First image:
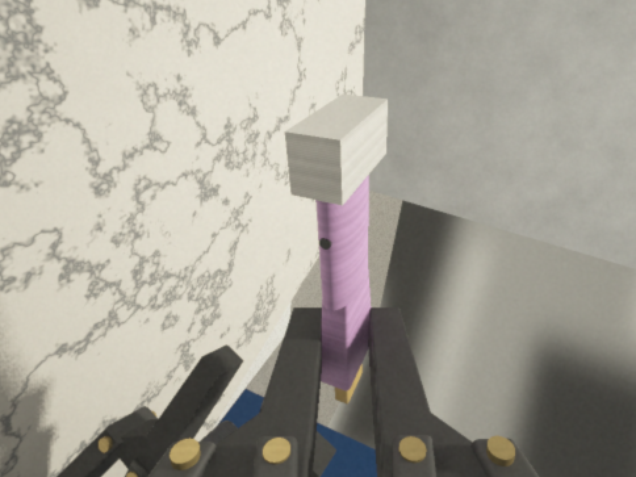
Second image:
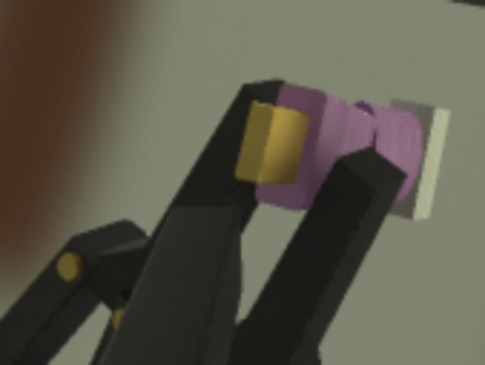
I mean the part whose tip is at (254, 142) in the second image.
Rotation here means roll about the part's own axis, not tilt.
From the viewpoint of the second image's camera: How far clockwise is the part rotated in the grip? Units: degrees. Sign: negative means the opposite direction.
-23
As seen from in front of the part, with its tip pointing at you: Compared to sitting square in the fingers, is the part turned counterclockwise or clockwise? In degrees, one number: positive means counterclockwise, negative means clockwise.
23
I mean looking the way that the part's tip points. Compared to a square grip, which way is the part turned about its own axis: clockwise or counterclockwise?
clockwise
